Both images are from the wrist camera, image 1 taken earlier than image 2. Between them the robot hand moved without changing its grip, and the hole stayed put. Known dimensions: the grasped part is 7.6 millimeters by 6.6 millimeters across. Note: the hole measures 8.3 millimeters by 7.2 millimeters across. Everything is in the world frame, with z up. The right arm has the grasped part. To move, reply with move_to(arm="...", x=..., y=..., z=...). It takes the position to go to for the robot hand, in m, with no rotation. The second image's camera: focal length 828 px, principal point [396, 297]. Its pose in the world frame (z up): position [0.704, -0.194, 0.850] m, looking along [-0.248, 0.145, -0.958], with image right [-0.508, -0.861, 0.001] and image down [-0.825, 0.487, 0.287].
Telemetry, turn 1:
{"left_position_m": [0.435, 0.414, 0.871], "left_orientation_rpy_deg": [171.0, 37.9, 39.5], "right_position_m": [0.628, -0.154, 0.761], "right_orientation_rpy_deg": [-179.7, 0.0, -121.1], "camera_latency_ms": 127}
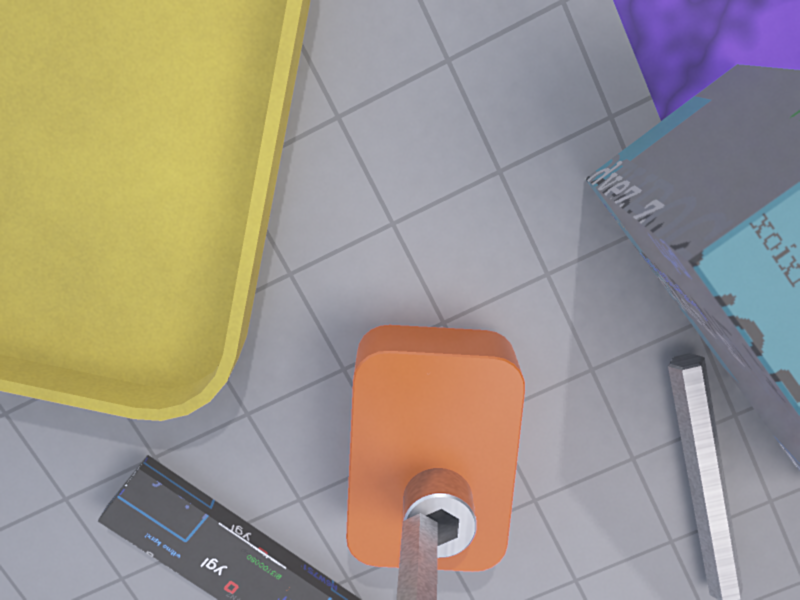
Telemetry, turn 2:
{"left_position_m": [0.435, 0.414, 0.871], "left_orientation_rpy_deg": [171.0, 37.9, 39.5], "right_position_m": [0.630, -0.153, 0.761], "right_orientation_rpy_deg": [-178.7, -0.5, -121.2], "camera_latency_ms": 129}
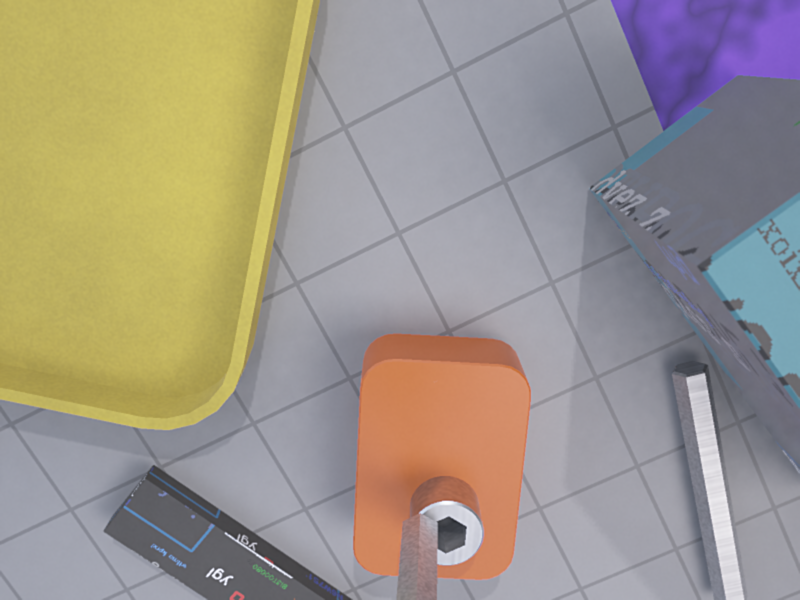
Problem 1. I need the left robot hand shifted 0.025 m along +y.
move_to(arm="left", x=0.435, y=0.439, z=0.871)

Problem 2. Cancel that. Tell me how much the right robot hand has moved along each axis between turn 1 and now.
[0.002, 0.001, 0.000]
